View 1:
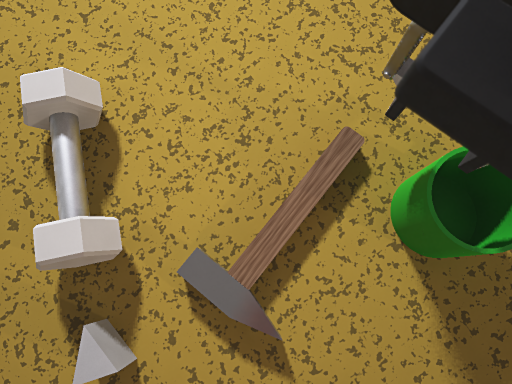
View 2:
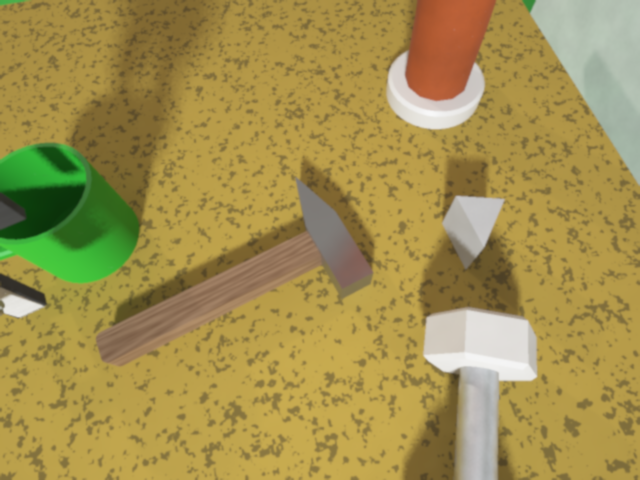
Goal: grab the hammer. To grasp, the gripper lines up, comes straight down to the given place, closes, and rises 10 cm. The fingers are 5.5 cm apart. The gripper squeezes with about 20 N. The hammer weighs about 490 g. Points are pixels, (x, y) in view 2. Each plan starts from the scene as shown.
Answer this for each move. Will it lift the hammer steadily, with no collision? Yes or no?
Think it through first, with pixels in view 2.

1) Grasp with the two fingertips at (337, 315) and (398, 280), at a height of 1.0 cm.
Way in: clear.
Between the pads: nothing. They close 0.3 cm to the side of it.
Answer: No

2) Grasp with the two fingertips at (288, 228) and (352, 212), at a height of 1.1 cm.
Way in: clear.
The fingers overlap it by 1.5 cm from their tips.
Width at the pads: 2.6 cm
Once gripped, the pads press on it about 10° from head-on.
Weight: about 490 g
Center of mass: (319, 248), 2.5 cm horizontally from the middle of where it's gripped
The pads can hold that.
Answer: Yes
